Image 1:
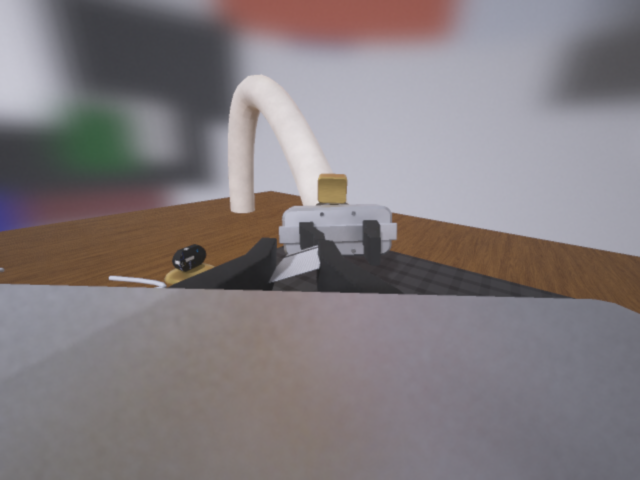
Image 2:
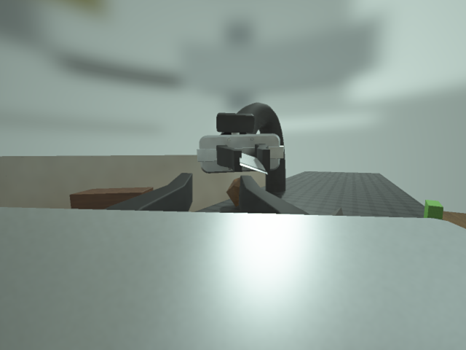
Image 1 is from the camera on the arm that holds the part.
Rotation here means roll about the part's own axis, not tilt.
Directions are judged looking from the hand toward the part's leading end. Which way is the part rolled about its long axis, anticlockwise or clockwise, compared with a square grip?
Anticlockwise

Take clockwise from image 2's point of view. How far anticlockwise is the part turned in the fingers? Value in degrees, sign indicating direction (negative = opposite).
-20.3

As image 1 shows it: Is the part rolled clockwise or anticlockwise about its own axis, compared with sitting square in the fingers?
Anticlockwise

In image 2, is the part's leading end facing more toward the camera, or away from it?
Toward
